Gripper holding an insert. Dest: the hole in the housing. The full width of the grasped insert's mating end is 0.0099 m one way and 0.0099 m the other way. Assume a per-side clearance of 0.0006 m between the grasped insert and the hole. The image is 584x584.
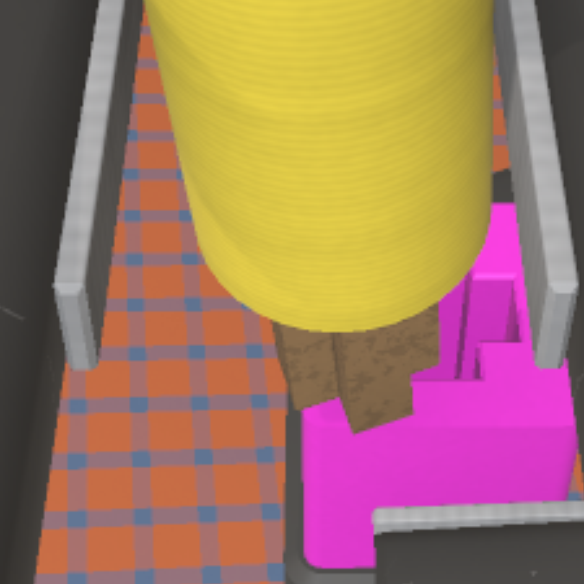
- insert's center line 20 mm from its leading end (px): (339, 176)
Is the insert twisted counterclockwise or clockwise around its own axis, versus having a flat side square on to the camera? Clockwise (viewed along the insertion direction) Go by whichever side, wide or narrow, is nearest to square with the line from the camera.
counterclockwise
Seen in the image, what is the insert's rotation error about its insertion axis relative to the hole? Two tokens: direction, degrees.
anticlockwise 17.3
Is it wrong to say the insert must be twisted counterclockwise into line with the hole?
Yes
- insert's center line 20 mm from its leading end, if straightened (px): (365, 161)
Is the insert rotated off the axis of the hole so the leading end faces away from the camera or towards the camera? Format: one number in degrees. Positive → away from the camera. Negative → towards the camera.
3.6
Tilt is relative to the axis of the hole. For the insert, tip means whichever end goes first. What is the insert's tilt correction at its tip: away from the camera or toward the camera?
The tip needs 3.6° toward the camera.
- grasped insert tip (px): (359, 363)
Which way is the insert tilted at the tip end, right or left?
Right
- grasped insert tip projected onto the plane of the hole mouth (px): (358, 376)
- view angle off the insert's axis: 30.8°
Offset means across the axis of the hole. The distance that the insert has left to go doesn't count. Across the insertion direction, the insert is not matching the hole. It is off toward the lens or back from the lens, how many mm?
Toward the lens, 6.0 mm.
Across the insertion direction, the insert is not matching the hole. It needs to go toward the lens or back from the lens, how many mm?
Back from the lens, 6.0 mm.
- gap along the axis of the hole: 1.6 mm
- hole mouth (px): (437, 307)
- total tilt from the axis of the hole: 5.3°
